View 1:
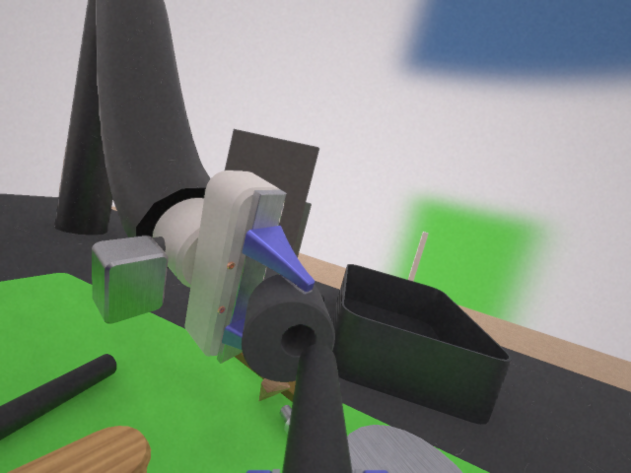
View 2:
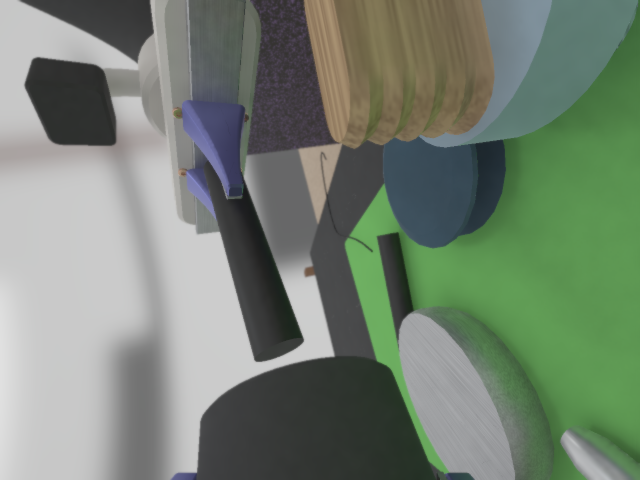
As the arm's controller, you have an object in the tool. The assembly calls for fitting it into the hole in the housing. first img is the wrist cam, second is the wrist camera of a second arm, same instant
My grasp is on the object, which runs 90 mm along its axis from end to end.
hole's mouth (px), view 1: x=298, y=341
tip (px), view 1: x=317, y=363
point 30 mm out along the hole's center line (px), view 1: x=306, y=384
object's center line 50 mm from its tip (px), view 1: x=317, y=449
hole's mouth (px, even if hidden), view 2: x=296, y=406
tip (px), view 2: x=280, y=350
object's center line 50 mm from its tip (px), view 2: x=242, y=232
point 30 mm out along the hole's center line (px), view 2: x=281, y=310
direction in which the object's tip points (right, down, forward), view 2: [0.39, 0.77, -0.51]
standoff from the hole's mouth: 19 mm
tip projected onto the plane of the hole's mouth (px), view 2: x=288, y=415
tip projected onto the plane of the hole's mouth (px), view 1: x=311, y=338
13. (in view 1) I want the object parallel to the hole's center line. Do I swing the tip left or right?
left
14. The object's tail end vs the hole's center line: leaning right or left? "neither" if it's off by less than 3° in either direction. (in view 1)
left
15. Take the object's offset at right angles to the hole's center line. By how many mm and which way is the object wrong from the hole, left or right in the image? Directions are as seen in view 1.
6 mm right
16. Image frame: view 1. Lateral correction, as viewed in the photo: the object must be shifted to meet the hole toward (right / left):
Left
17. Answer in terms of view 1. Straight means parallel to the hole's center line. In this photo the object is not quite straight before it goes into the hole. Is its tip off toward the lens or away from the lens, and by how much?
Away from the lens, 14°
